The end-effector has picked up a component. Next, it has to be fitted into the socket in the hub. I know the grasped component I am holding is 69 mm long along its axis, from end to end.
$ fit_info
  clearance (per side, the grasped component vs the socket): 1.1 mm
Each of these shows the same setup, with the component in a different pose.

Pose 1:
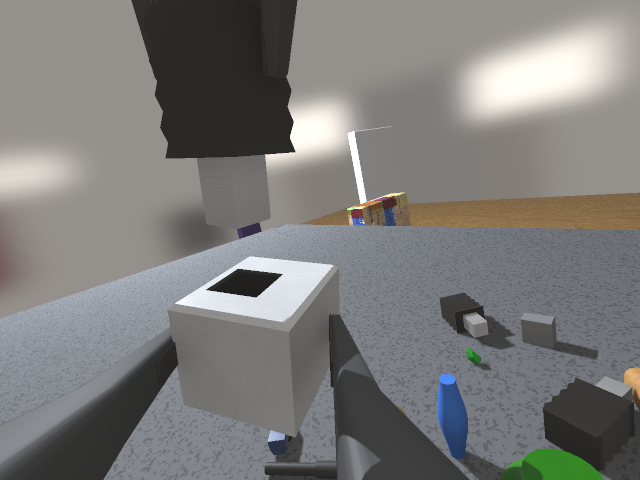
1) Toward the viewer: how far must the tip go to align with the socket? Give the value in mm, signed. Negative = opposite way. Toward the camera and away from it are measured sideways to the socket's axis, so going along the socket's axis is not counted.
5.1
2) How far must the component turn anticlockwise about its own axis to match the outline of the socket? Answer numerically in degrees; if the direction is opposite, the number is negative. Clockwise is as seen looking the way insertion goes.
14.4
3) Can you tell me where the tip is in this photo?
(239, 221)
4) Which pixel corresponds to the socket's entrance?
(246, 281)

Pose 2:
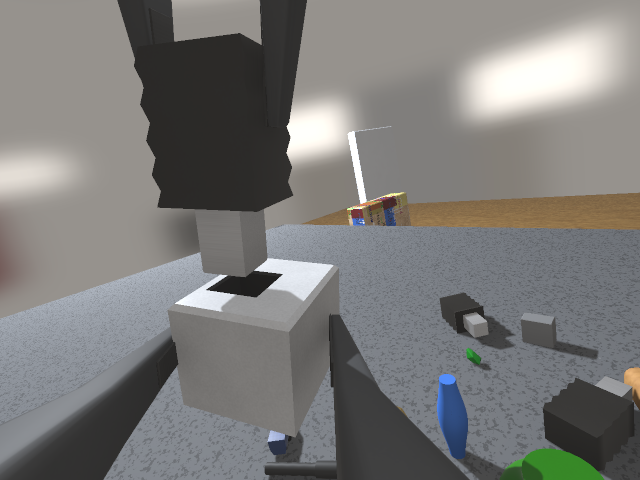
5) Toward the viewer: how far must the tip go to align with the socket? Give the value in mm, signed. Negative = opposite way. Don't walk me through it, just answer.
-1.5
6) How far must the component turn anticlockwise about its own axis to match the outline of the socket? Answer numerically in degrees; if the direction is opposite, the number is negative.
-2.4
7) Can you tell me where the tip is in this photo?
(236, 266)
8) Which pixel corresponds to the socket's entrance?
(246, 281)

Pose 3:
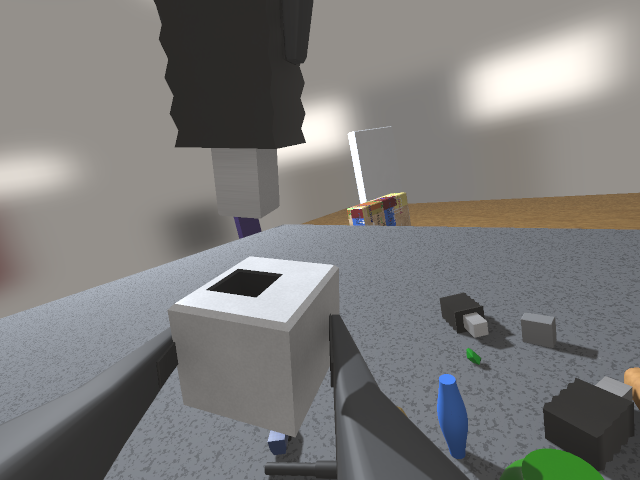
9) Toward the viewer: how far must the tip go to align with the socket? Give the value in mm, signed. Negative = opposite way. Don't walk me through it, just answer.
5.6
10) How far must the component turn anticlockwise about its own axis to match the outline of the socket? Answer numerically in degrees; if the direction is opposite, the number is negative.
-3.4
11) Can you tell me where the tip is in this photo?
(250, 211)
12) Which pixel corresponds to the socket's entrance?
(246, 281)

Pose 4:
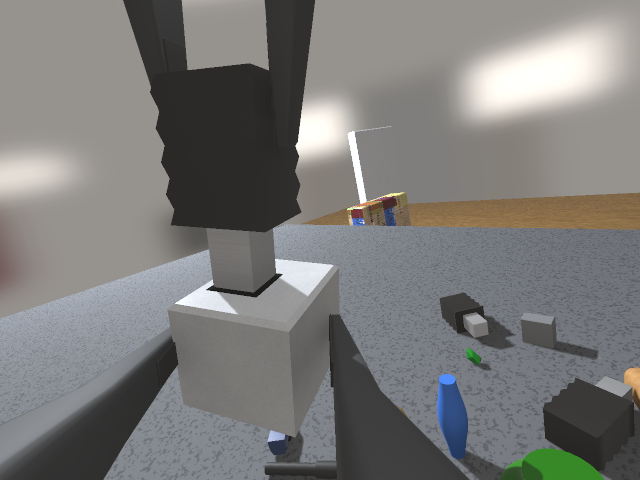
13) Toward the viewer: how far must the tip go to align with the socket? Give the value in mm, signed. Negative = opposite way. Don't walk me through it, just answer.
0.0
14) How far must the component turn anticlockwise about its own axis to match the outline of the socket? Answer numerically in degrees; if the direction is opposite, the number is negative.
0.0
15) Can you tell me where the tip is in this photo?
(246, 280)
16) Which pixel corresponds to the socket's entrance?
(246, 281)

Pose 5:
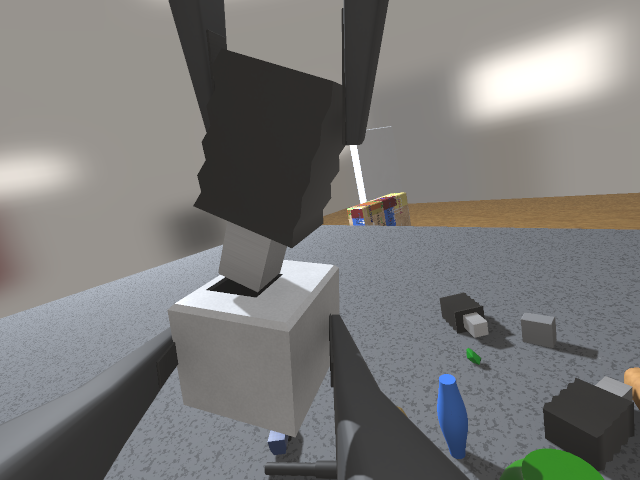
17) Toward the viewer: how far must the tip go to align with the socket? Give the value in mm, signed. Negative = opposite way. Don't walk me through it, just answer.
-0.8
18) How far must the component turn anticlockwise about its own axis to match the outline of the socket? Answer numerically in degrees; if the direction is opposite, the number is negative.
0.0
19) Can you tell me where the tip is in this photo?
(250, 274)
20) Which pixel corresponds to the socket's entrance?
(246, 281)

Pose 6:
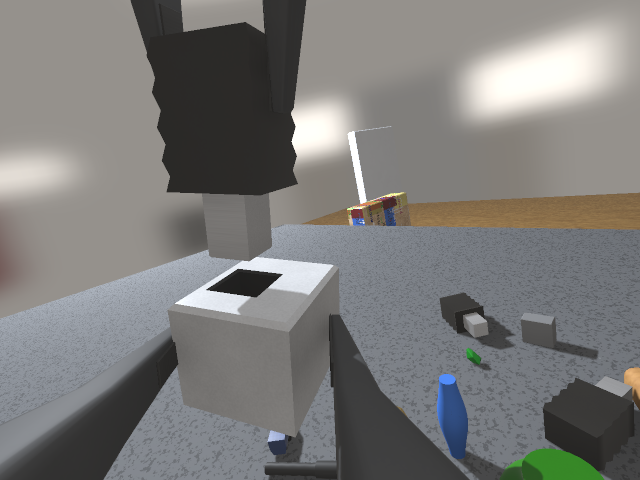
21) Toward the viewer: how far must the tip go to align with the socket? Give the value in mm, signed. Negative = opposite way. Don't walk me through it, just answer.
2.7
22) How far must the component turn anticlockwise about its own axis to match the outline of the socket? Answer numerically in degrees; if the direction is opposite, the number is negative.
0.0
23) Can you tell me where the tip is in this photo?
(242, 252)
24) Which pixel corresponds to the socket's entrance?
(246, 281)

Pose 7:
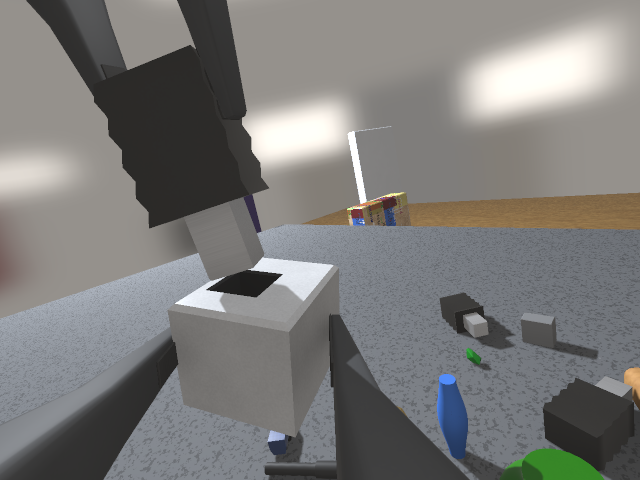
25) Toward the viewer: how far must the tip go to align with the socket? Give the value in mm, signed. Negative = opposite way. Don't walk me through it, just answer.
1.1
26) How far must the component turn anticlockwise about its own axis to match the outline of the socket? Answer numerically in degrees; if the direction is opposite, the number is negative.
-16.4
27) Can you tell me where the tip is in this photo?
(239, 267)
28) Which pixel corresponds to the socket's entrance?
(246, 281)

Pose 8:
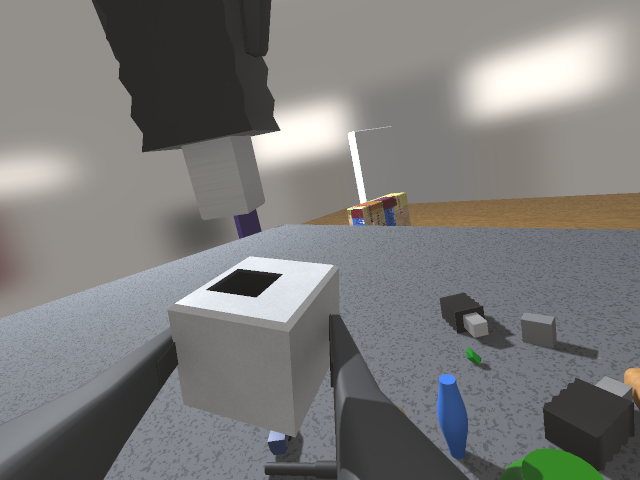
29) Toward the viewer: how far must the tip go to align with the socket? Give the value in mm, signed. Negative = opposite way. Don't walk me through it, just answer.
-1.6
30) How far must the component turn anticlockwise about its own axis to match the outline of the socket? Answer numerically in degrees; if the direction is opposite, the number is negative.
-10.0
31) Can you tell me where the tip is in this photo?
(235, 211)
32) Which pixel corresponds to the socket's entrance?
(246, 281)
